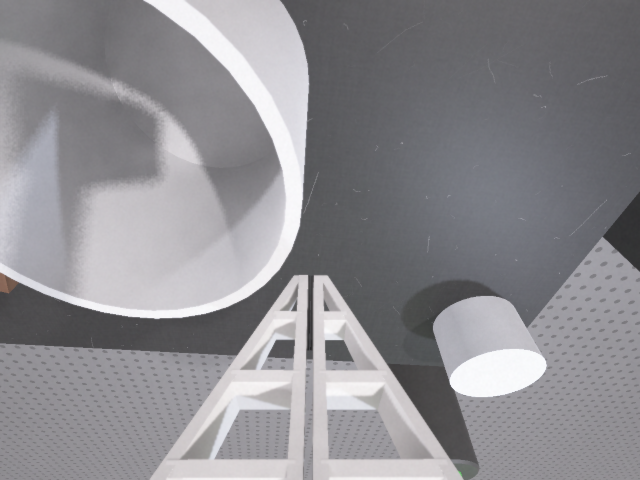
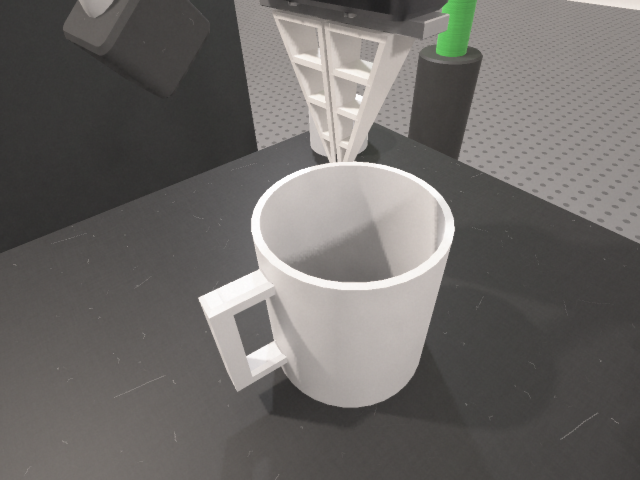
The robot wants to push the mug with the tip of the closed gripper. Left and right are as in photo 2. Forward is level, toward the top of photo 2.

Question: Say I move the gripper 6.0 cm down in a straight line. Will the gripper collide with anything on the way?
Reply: Yes
